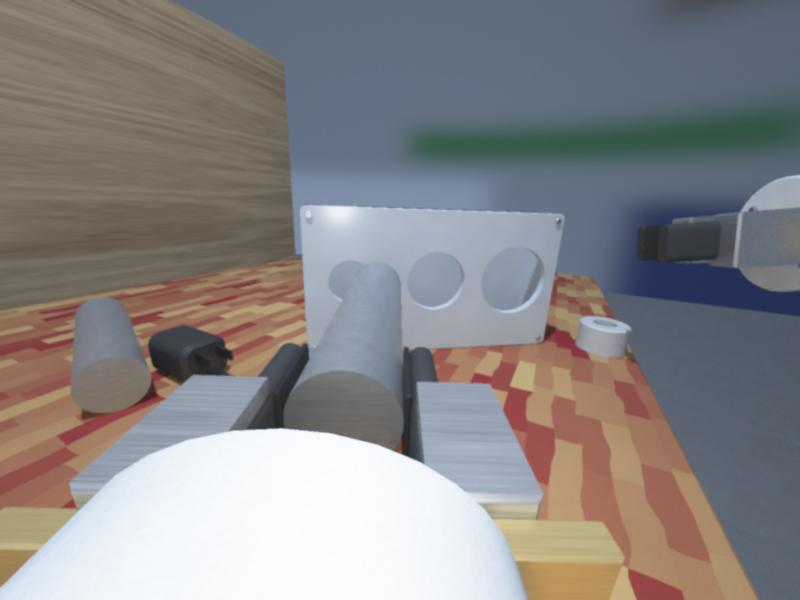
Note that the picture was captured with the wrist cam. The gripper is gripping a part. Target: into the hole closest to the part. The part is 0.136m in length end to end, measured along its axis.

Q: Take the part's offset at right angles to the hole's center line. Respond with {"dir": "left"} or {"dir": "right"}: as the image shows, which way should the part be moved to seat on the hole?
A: {"dir": "left"}

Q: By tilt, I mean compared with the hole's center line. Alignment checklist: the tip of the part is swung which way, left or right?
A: right

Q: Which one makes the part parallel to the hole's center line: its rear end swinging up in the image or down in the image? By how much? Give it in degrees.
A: 1° up
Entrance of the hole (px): (351, 282)
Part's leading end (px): (377, 284)
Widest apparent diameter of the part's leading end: 47 px
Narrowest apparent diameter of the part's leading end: 45 px
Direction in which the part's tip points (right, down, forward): [0.00, -0.31, 0.95]

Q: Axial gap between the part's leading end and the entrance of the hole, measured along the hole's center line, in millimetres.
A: Can't tell exactly when looking along the axis: about 0 to 24 mm. A side view would settle it.
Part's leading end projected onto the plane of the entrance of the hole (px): (374, 278)
